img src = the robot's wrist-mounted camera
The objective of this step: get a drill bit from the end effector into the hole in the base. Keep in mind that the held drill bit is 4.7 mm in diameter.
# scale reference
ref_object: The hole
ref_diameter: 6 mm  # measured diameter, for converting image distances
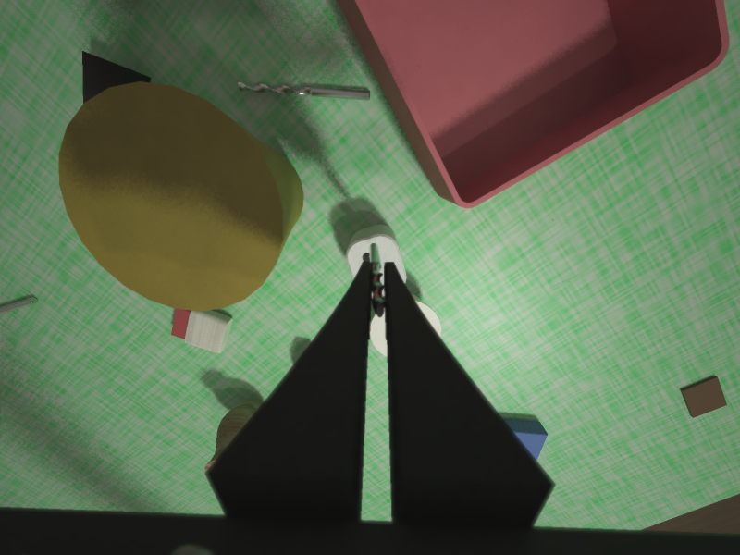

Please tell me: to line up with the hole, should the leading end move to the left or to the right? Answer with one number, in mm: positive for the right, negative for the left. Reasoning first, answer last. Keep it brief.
Leading end at [373, 247], hole at [367, 257]
Gap along the axis ≈ 7.8 mm
Pushed straight in, it lands at [374, 243]
Its miss has a component of 5.1 px to the right
Scale that way ≈ 1.84 px/mm
Offset = 5.1 / 1.84 = 2.8 mm
So: -2.8

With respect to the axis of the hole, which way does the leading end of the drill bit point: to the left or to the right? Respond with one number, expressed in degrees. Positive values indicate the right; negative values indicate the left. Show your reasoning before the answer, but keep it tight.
Leading end at [373, 247]
50 mm back along its center line: [377, 284]
If it were straight, that would be at [371, 284]
The difference has a component of 6.1 px to the right
At about 2.86 px/mm, that's 6.1 / 2.86 = 2.1 mm
Its tail end leans asin(2.1 / 50) = 2° that way, so its leading end points to the left
So: -2

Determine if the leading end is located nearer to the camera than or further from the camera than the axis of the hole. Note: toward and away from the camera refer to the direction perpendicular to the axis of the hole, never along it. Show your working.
Leading end at [373, 247], hole at [367, 257]
Gap along the axis ≈ 7.8 mm
Pushed straight in, it lands at [374, 243]
Its miss has a component of 14.4 px nearer to the camera
Scale that way ≈ 1.78 px/mm
Offset = 14.4 / 1.78 = 8.1 mm
So: Nearer

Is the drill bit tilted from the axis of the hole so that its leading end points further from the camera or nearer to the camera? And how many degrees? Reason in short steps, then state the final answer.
Leading end at [373, 247]
50 mm back along its center line: [377, 284]
If it were straight, that would be at [371, 284]
The difference has a component of 1.0 px nearer to the camera
At about 2.64 px/mm, that's 1.0 / 2.64 = 0.4 mm
Its tail end leans asin(0.4 / 50) = 0° that way
So: 0°
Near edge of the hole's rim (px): [368, 252]
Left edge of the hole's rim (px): [362, 257]
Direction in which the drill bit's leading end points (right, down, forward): [-0.01, -0.36, 0.93]
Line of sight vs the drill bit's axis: 15°
